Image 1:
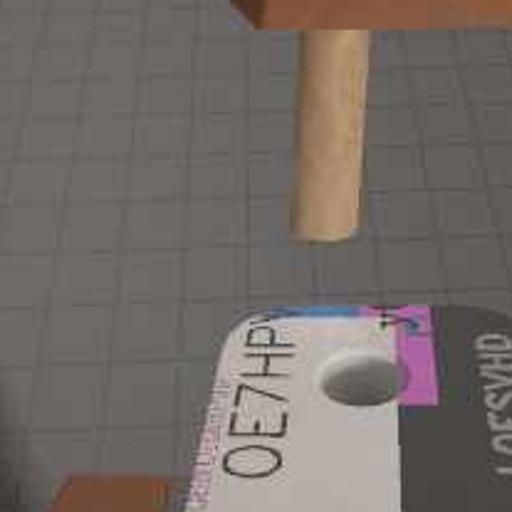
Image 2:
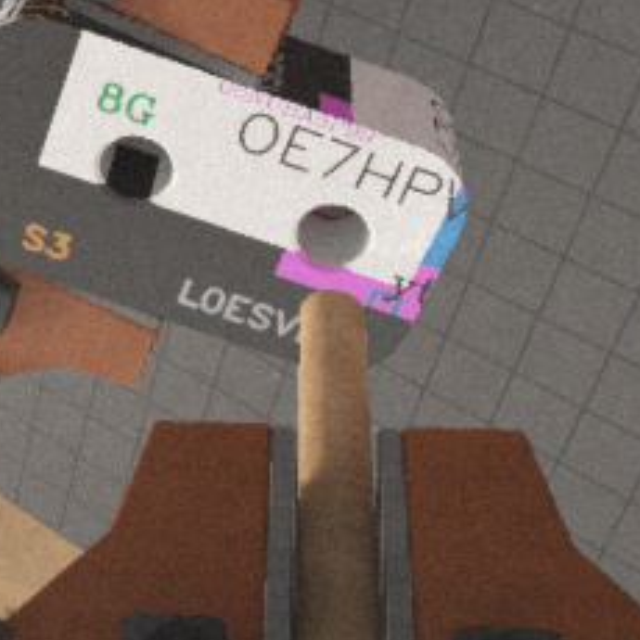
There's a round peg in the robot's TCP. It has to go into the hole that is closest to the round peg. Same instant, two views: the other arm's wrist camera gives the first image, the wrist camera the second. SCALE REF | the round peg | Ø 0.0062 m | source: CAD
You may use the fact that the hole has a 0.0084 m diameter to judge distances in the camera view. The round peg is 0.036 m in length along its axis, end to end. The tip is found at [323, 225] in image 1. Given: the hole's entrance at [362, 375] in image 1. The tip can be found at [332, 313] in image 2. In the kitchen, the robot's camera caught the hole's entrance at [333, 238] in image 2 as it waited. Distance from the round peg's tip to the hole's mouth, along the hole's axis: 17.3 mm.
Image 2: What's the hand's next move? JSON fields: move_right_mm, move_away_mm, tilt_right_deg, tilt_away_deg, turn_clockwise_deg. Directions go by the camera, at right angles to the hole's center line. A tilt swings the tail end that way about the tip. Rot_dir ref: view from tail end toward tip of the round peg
{"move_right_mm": 0.1, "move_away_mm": 3.5, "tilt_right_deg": -1, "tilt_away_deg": -5, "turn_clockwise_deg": 0}
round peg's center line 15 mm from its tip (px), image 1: [332, 70]
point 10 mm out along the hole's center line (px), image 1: [360, 286]
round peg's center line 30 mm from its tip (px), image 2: [338, 603]
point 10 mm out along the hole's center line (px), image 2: [333, 294]
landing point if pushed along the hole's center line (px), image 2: [331, 211]
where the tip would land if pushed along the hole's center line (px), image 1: [328, 384]

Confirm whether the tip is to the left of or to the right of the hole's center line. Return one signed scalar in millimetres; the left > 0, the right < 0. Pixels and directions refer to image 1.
3

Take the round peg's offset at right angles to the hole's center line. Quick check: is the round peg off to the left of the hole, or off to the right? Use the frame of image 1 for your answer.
It's off to the left.
